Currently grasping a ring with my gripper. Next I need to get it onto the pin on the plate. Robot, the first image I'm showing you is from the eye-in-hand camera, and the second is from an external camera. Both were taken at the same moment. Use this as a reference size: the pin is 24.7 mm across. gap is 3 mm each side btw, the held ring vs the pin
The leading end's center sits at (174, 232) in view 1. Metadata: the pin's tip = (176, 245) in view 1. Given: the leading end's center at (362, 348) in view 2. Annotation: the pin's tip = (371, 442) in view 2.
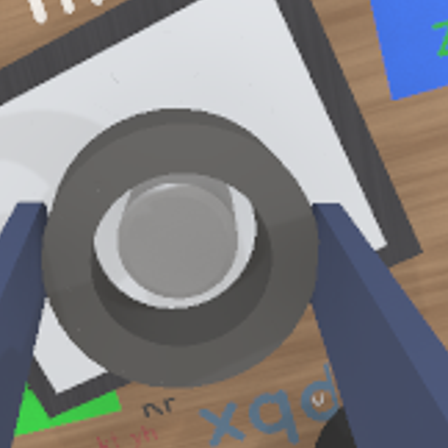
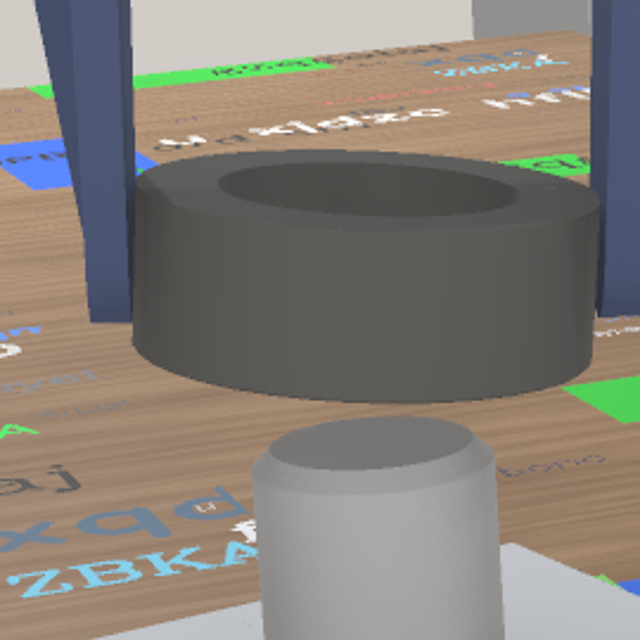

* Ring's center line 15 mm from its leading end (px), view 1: (181, 259)
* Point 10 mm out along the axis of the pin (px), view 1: (175, 262)
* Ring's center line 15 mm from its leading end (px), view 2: (368, 204)
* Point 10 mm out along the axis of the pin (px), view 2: (364, 346)
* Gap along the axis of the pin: 8.5 mm
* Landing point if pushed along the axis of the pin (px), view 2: (368, 429)
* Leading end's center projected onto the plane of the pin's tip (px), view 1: (176, 219)

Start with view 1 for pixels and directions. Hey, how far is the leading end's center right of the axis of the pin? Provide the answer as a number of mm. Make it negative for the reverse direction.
-0.7

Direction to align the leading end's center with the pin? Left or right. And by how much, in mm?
Right, 0.7 mm

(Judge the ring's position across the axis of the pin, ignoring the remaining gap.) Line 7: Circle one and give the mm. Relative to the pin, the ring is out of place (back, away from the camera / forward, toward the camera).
Forward, toward the camera, 5.4 mm

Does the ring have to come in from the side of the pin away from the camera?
No

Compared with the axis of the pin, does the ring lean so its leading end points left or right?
Left

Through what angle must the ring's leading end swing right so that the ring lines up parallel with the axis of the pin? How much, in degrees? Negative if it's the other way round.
6

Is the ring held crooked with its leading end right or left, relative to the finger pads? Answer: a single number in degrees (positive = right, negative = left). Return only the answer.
-3

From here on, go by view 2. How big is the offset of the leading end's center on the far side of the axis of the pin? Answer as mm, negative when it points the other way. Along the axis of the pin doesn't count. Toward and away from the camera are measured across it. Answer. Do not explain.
5.4
